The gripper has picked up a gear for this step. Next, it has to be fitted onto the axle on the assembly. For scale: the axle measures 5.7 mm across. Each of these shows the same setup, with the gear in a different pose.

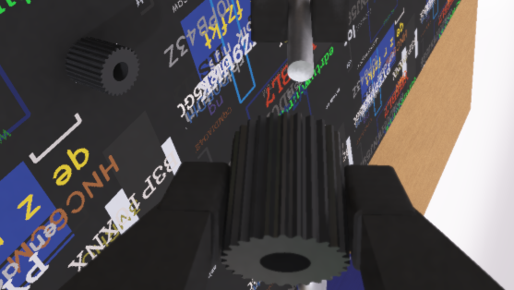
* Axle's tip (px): [300, 71]
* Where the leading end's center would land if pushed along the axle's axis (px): [288, 71]

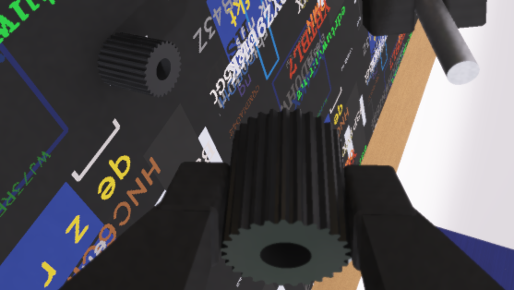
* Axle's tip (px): [463, 73]
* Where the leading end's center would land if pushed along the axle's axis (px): [285, 131]
